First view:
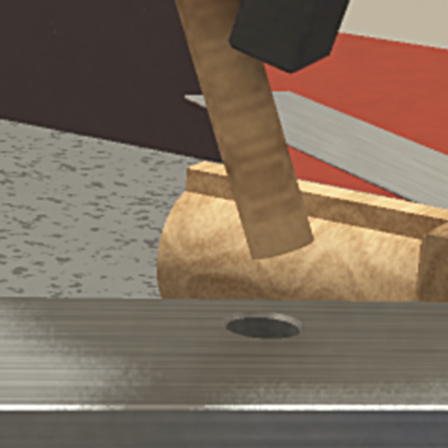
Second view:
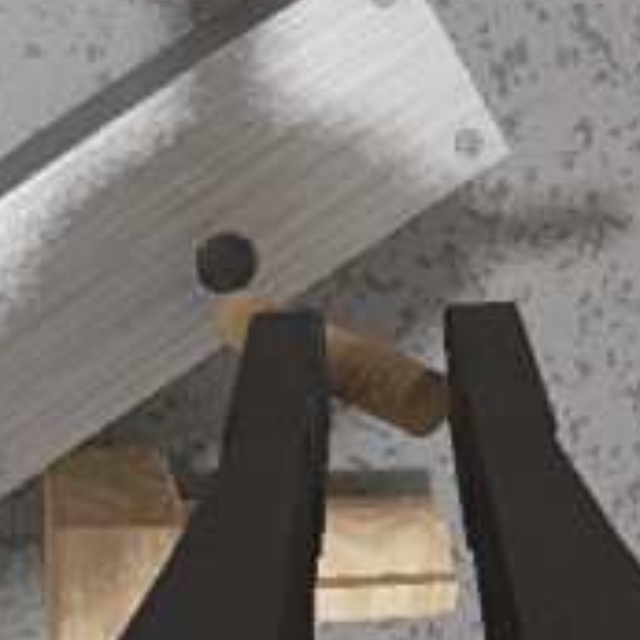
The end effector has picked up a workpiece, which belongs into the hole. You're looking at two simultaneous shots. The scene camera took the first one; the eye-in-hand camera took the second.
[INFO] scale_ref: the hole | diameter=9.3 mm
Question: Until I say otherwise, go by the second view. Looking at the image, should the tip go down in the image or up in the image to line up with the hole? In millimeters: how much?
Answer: 5.1 mm up

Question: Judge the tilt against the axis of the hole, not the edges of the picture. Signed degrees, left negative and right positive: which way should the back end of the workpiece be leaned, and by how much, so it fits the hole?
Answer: -21.2°

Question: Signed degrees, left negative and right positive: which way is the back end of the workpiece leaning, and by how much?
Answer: +21.2°
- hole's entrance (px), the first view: (263, 324)
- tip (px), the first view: (282, 249)
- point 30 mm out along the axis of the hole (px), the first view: (279, 84)
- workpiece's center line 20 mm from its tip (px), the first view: (237, 93)
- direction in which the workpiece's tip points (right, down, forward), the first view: [0.28, 0.93, 0.25]
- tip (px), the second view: (238, 317)
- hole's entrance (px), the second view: (227, 266)
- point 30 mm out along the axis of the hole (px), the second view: (271, 334)
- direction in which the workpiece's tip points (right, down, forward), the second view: [-0.64, -0.23, 0.73]
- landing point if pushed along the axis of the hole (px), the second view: (227, 299)
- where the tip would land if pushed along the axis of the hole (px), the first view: (278, 313)

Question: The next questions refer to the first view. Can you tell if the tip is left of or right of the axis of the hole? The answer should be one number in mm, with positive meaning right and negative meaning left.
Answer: 1.8
